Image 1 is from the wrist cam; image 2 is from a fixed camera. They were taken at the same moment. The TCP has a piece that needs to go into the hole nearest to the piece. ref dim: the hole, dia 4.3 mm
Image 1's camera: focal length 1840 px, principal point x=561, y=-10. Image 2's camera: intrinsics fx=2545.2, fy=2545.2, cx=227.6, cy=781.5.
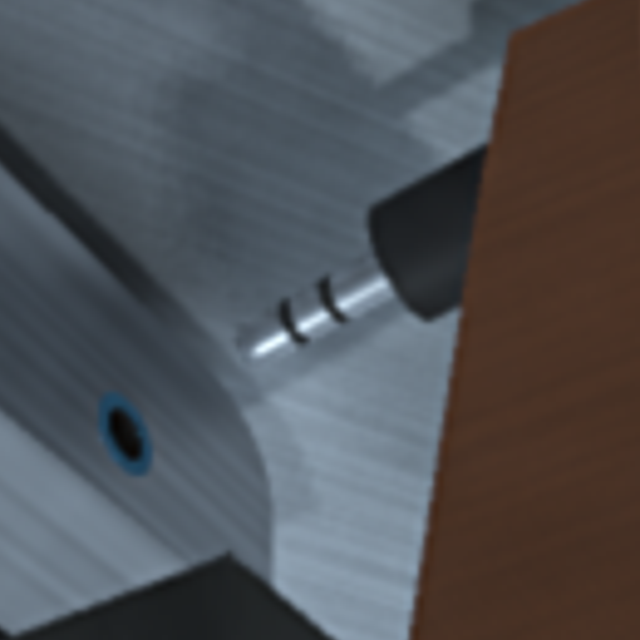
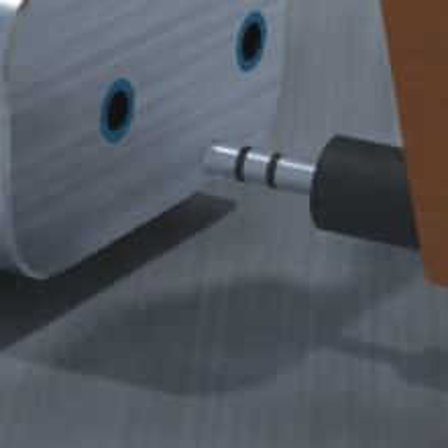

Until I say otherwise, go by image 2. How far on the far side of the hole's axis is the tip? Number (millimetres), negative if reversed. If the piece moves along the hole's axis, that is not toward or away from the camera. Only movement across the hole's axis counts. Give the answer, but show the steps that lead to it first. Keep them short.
Image 2: tip at x=205, y=155, hole at x=117, y=111
Image 1: tip at x=245, y=348, hole at x=125, y=434
Let g be the gap along the axis, d the offset away from image 2's camera, and s the offset downward in image 2
s ≈ 2.2 mm
In image 2 it looks 9.6 mm out along the axis: 0.87 g + 0.5 d = 9.6
In image 1 it looks -1.6 mm across the axis (down is positive): -0.95 d - 0.31 s = -1.6
Solving: g = 10.5 mm, d = 1.0 mm
Answer: 1.0
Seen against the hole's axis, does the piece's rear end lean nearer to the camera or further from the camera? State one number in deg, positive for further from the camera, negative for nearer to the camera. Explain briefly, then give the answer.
If it were straight, the piece would be seen about 62° from end-on
It's seen about 64° from end-on
Its rear end leans 64 - 62 = 2° further from the camera, so its tip points nearer to the camera
Answer: 2
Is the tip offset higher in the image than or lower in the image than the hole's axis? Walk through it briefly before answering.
Tip at x=205, y=155, hole at x=117, y=111
Gap along the axis ≈ 10.5 mm
Pushed straight in, it lands at x=117, y=134
Its miss has a component of 22.5 px toward the bottom of the picture
Scale that way ≈ 10.08 px/mm
Offset = 22.5 / 10.08 = 2.2 mm
Answer: lower
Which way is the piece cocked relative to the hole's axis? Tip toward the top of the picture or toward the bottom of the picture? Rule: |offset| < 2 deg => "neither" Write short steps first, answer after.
Tip at x=205, y=155
20 mm back along its center line: x=385, y=194
If it were straight, that would be at x=382, y=198
The difference has a component of 4.3 px toward the top of the picture
At about 10.53 px/mm, that's 4.3 / 10.53 = 0.4 mm
Its rear end leans asin(0.4 / 20) = 1° that way, so its tip points toward the bottom of the picture
Answer: neither
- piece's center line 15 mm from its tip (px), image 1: x=415, y=255
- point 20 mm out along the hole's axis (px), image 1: x=357, y=318
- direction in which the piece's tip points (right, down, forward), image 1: [-0.85, 0.48, 0.22]
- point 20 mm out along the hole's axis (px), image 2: x=288, y=151
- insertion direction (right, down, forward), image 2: [-0.86, -0.31, 0.40]
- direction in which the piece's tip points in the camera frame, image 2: [-0.88, -0.28, 0.37]
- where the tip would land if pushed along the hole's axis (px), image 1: x=126, y=408
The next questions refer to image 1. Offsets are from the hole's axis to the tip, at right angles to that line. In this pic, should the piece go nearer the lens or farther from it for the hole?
Nearer
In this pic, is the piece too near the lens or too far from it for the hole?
Too far
